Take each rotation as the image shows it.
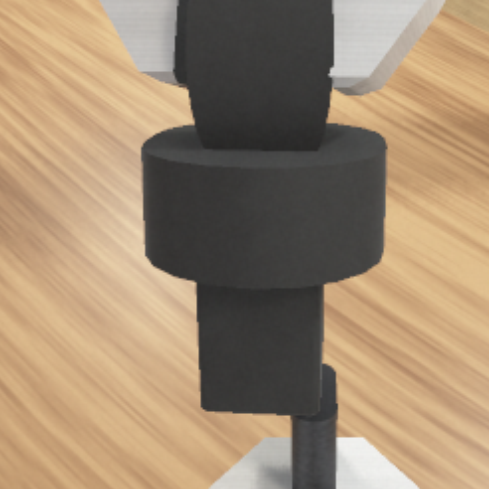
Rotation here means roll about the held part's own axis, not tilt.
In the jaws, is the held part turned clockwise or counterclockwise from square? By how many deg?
9 degrees counterclockwise
